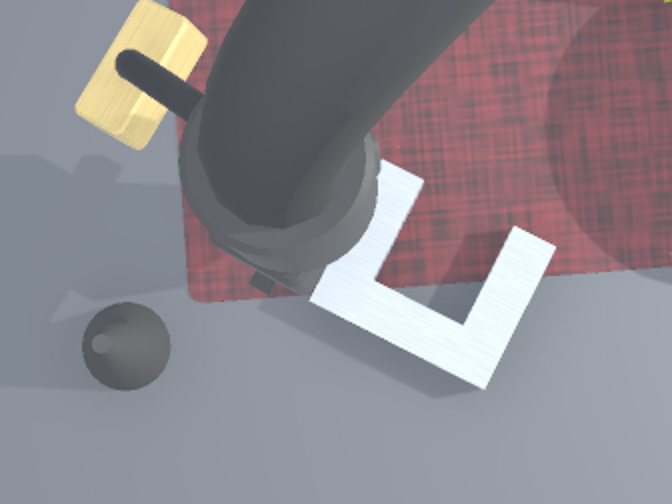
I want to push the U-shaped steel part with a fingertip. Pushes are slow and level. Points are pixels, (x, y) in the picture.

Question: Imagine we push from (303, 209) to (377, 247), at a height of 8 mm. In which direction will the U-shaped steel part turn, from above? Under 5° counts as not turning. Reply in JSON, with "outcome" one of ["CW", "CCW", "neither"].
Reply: {"outcome": "neither"}
